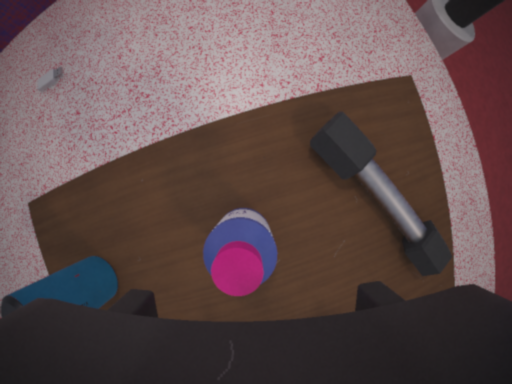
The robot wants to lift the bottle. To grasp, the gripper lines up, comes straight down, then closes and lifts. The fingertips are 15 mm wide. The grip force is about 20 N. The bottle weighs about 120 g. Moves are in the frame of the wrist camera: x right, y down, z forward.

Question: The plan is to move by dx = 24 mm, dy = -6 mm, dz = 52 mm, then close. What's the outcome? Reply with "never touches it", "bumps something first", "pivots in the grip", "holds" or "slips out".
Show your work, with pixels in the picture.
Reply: Open fingertips: [226, 261] and [360, 253]
Their height above the table: 89 mm
Way in: a finger hits the bottle at [220, 282].
Answer: bumps something first

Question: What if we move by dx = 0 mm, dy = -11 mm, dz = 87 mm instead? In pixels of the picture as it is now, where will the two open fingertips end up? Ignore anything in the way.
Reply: [199, 241] and [312, 237]

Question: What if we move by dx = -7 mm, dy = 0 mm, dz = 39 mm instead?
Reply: [170, 275] and [317, 272]

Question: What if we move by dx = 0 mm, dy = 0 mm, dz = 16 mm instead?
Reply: [169, 291] and [343, 286]
